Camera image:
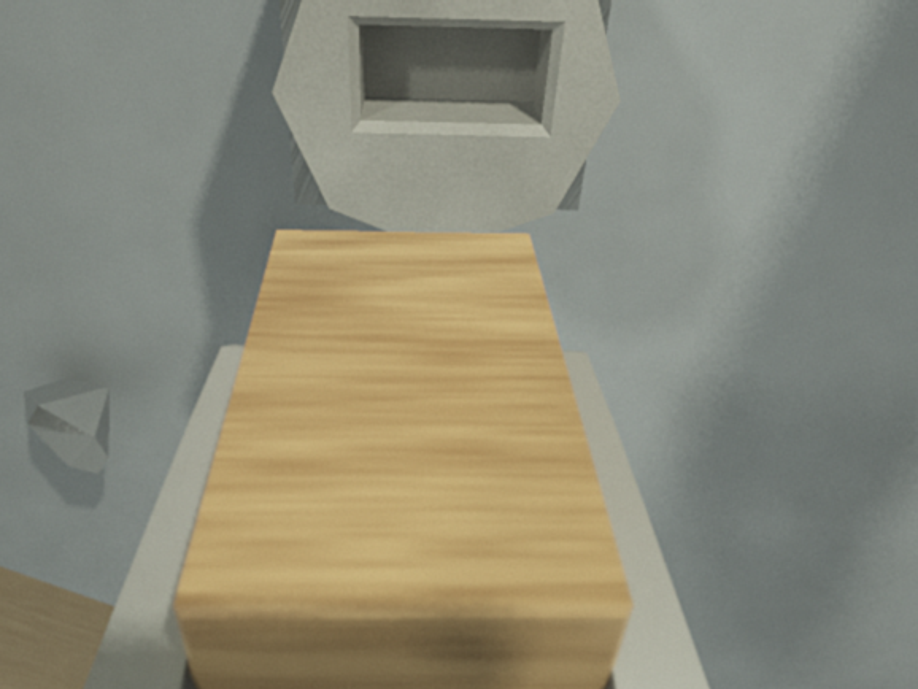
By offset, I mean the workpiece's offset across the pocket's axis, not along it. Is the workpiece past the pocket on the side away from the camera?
Yes
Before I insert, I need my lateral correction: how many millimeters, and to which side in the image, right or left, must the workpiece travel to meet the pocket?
10.5 mm, right
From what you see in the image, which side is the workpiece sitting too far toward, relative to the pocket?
The left
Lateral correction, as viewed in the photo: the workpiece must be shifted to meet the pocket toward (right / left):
Right
